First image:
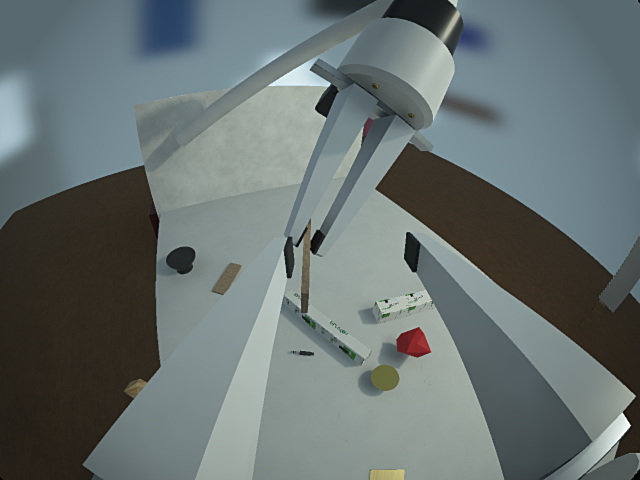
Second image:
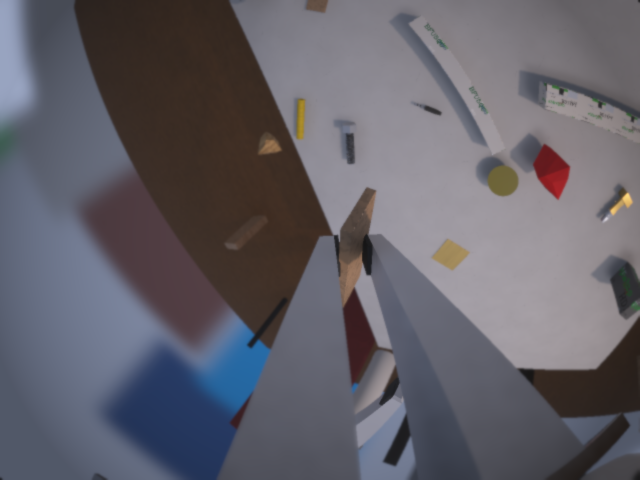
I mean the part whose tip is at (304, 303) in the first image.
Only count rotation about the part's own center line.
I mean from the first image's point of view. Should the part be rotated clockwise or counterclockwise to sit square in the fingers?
clockwise
